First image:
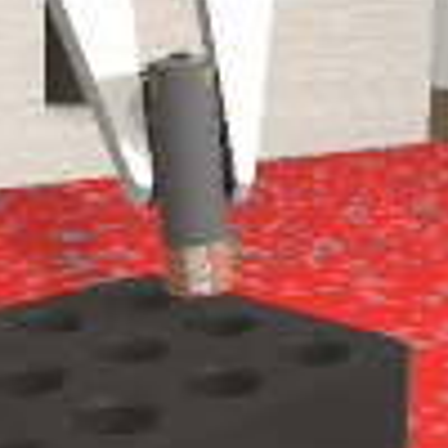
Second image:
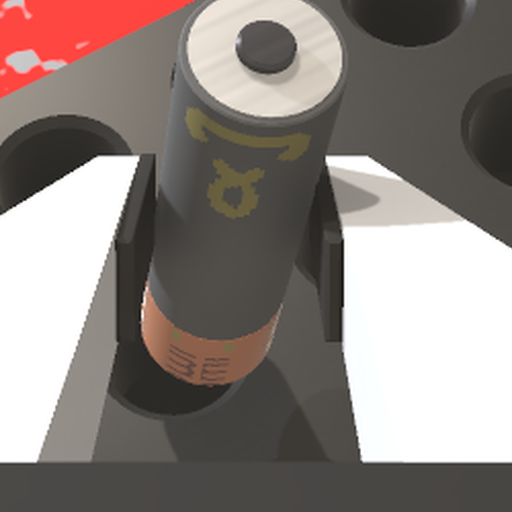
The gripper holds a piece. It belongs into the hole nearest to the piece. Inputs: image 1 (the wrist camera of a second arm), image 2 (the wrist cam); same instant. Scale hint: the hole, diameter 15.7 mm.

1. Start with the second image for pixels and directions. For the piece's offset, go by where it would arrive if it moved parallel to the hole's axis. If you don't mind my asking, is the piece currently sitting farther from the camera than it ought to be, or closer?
closer
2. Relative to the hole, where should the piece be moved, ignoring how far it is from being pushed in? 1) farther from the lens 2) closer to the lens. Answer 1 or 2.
1
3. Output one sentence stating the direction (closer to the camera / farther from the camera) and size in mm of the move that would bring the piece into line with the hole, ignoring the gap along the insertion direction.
Move it 2 mm farther from the camera.
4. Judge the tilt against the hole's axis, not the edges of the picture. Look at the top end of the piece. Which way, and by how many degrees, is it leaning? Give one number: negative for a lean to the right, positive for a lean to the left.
-7°
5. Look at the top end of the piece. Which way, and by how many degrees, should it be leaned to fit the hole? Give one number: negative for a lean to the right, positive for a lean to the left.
+7°
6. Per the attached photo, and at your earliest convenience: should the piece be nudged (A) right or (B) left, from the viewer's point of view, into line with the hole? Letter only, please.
B
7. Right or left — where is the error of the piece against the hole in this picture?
Right
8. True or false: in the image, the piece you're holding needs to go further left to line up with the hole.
True
